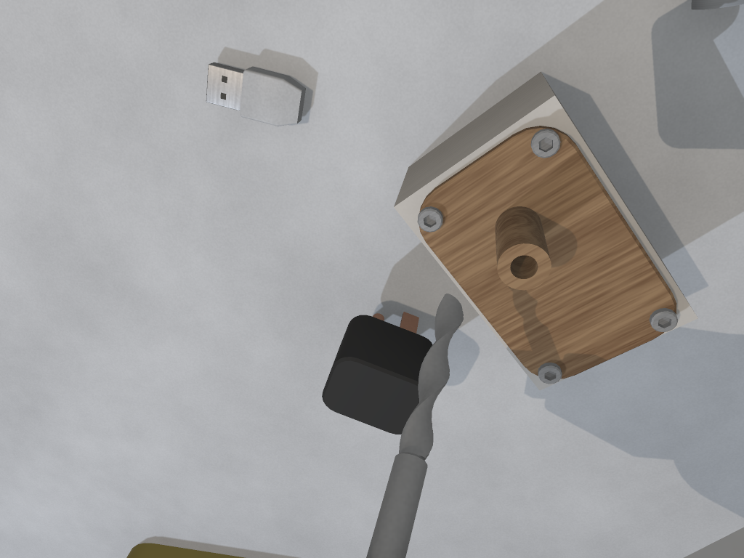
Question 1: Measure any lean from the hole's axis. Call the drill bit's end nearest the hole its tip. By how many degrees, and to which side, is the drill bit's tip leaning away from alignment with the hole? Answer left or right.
10 degrees, right

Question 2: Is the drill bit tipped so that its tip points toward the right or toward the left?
Its tip points toward the right.

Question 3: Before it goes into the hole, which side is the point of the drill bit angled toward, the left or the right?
It's angled toward the right.

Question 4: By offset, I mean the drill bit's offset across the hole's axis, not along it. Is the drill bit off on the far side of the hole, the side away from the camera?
Yes

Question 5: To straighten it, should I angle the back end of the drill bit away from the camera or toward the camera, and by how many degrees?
Toward the camera, 18 degrees

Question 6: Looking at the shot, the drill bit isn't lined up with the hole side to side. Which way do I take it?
Right
